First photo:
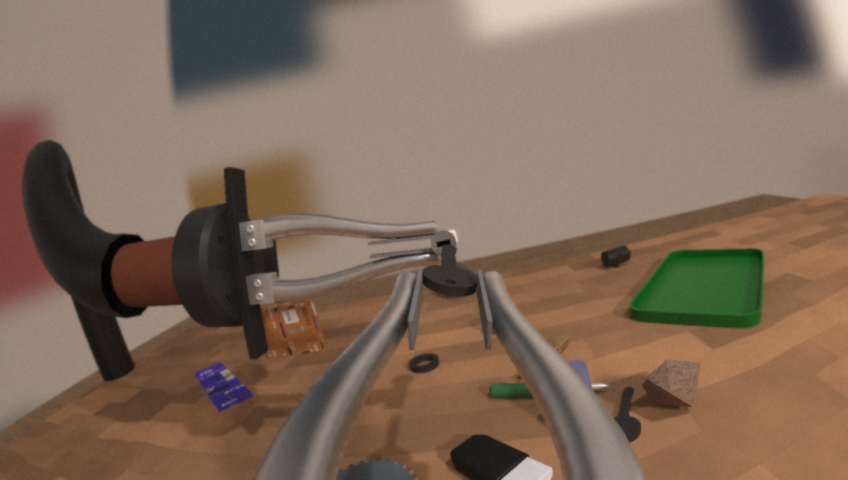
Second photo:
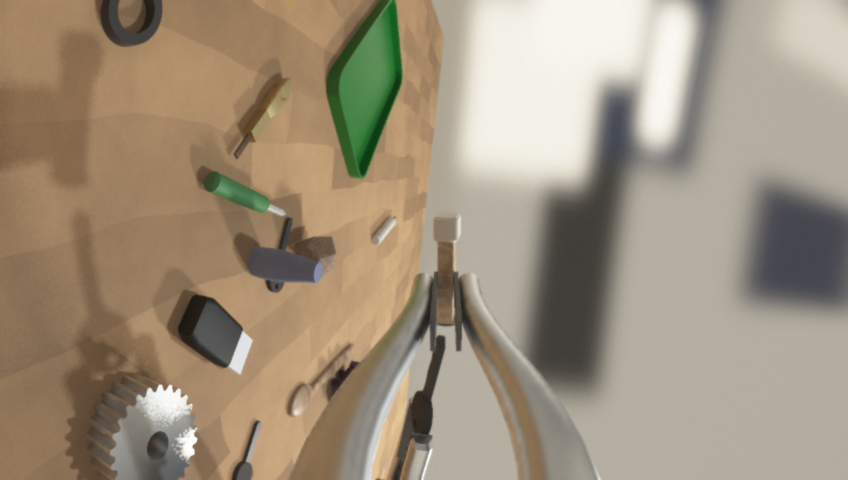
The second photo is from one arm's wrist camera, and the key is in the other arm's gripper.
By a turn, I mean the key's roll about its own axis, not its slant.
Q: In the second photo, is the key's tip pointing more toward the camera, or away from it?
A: Toward

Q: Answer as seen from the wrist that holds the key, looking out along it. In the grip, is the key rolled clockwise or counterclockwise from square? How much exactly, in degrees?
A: Clockwise, 11 deg

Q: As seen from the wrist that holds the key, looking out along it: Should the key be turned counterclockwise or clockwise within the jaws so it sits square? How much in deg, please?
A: Counterclockwise, 11 deg

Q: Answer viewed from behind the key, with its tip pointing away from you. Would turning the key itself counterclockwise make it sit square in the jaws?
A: Yes
